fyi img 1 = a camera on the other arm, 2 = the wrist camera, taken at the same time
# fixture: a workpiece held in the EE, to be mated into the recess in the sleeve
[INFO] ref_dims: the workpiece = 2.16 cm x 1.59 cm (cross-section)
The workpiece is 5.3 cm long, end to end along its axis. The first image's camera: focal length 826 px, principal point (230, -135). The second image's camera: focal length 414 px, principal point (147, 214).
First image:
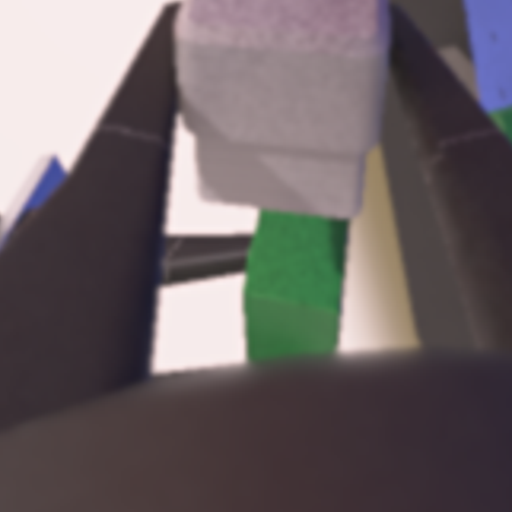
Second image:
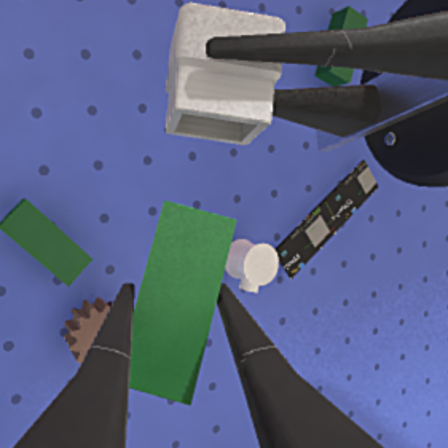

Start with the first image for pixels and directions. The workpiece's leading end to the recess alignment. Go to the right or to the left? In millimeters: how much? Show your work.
Tip at (300, 238), recess at (285, 133)
Gap along the axis ≈ 26.5 mm
Pushed straight in, it lands at (304, 126)
Its miss has a component of 18.3 px to the right
Scale that way ≈ 6.58 px/mm
Offset = 18.3 / 6.58 = 2.8 mm
=> 2.8 mm left

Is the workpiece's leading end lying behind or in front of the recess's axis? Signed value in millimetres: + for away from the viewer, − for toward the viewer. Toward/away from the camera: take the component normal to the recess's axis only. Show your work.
The first image: tip at (300, 238), recess at (285, 133)
The second image: tip at (197, 213), recess at (213, 128)
Let g be the gap along the axis, d the offset away from the first image's camera, and s the offset to the right in the first image
s ≈ 2.8 mm
In the first image it looks 16.9 mm out along the axis: 0.68 g - 0.73 d + 0.01 s = 16.9
In the second image it looks -2.2 mm across the axis (right is positive): -0.97 d - 0.25 s = -2.2
Solving: g = 26.5 mm, d = 1.5 mm
=> 1.5

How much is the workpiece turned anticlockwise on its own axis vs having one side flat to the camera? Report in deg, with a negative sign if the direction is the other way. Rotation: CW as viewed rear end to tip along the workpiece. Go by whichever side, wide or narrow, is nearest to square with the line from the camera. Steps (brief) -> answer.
Across its tip, its midline runs from (254, 229) to (347, 247)
Square to the camera, that would run from (253, 235) to (347, 241)
So it's rolled about 8° anticlockwise
=> 8

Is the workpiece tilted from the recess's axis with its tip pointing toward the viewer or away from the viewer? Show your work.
Tip at (300, 238)
30 mm back along its center line: (298, 319)
If it were straight, that would be at (296, 342)
The difference has a component of 22.0 px away from the viewer
At about 5.16 px/mm, that's 22.0 / 5.16 = 4.3 mm
Its rear end leans asin(4.3 / 30) = 8° that way, so its tip points toward the viewer
=> Toward

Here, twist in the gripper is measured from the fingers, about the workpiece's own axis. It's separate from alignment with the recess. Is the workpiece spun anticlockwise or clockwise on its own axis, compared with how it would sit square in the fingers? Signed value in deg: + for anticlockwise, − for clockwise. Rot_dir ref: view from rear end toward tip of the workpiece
0

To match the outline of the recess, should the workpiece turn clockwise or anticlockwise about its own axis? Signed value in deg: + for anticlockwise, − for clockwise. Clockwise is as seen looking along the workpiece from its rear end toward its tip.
-4

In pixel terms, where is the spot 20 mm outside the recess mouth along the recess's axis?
(283, 219)

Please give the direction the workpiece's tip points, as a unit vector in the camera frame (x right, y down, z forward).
[-0.04, -0.79, -0.61]

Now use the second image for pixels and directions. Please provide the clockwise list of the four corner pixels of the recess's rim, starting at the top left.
(182, 113), (258, 125), (240, 141), (174, 131)

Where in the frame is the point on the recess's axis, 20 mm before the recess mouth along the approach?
(206, 192)

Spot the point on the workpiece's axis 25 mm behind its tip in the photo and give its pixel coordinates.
(176, 293)

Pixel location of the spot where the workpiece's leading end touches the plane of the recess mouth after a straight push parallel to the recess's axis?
(206, 130)

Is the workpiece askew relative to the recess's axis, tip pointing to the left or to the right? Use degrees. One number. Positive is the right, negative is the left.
8

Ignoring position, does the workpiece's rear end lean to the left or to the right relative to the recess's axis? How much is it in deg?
8 degrees left

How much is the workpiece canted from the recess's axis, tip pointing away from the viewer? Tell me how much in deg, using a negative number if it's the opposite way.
1

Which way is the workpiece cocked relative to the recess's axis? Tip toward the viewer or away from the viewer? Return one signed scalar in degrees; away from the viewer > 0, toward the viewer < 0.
1
